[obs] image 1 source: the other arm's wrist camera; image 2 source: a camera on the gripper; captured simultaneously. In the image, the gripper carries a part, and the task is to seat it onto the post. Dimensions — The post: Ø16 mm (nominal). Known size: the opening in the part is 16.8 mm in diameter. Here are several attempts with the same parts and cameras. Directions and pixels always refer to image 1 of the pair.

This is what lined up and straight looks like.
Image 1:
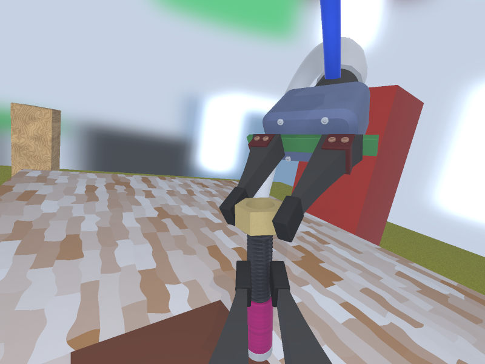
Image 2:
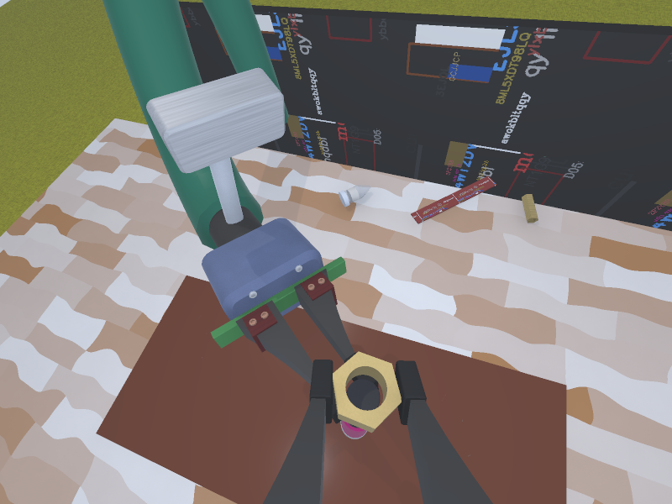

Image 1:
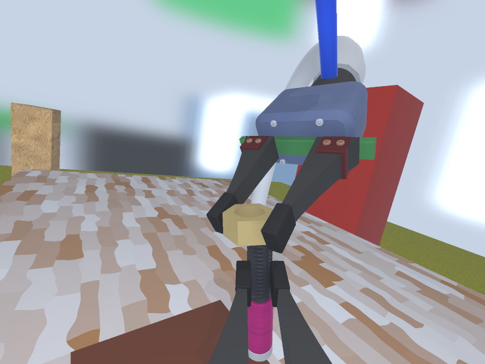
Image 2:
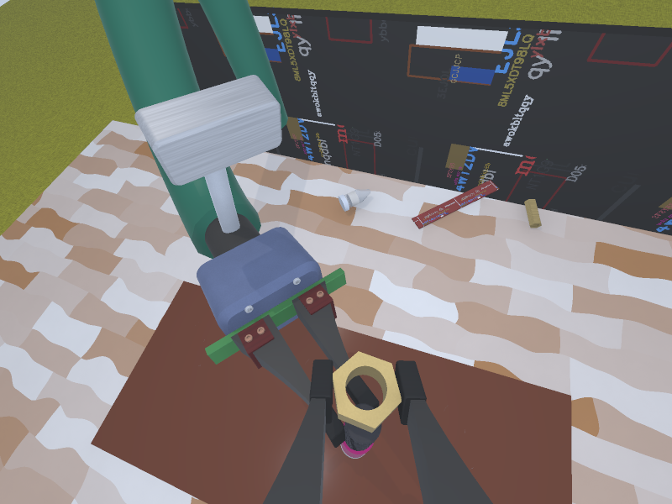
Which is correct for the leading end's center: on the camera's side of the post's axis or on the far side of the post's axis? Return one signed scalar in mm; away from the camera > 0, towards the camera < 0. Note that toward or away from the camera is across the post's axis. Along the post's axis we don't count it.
-9
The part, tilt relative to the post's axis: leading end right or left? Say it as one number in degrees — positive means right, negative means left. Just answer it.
0
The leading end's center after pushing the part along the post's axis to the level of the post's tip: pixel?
[249, 238]
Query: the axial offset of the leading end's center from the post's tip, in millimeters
3

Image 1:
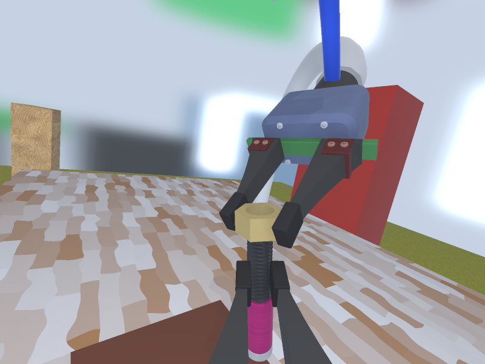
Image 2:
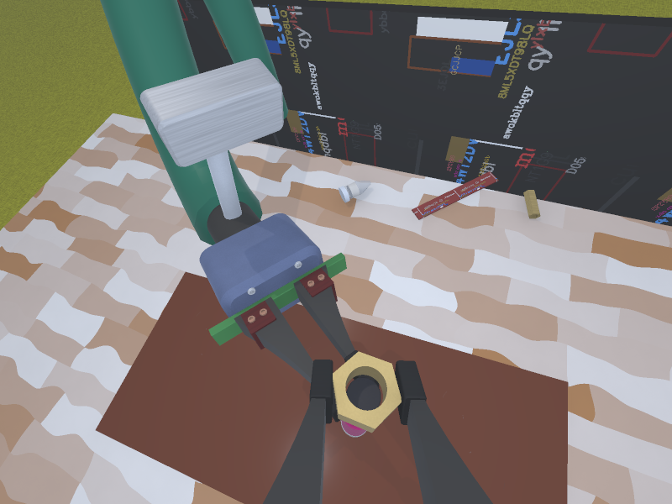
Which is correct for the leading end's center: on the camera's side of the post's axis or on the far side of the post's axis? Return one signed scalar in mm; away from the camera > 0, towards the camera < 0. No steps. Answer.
0
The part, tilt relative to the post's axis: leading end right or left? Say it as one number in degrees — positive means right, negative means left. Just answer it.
0
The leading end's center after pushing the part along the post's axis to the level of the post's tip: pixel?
[259, 232]
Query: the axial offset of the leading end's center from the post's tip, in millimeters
1

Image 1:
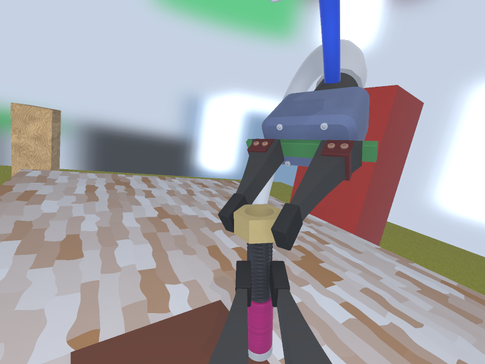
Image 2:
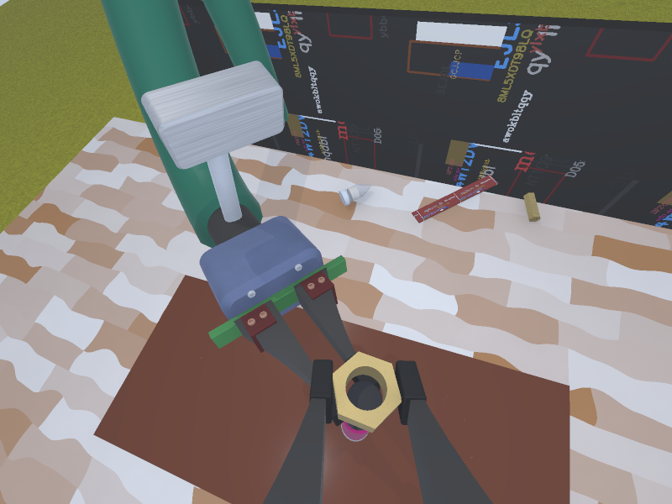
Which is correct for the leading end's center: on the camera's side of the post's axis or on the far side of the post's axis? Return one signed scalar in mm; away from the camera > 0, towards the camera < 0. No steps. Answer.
-1
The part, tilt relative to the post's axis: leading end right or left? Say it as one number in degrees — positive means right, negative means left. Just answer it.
0
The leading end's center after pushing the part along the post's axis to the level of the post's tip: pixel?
[258, 233]
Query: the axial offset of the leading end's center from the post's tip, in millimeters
0

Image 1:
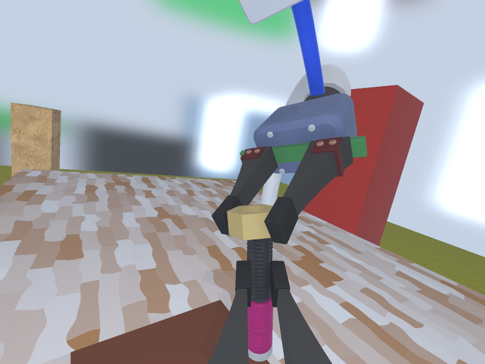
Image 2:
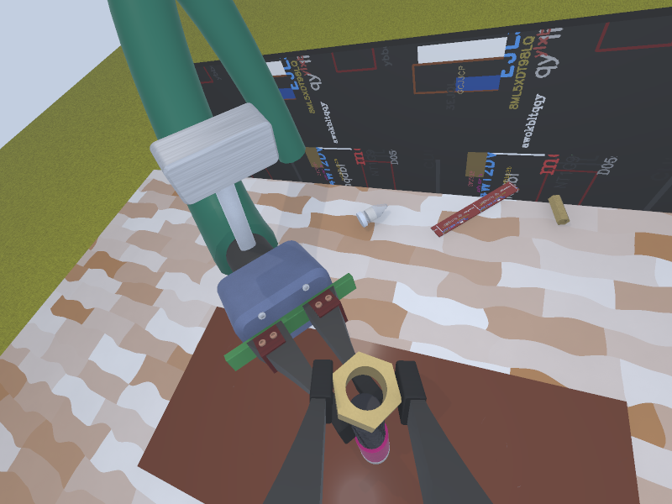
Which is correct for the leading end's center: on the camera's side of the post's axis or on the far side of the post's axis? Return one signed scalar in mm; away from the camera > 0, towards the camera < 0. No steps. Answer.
-5
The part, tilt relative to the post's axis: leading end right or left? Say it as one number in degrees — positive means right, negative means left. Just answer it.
+4
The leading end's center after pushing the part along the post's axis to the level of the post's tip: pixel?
[254, 236]
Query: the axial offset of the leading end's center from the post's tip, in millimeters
2
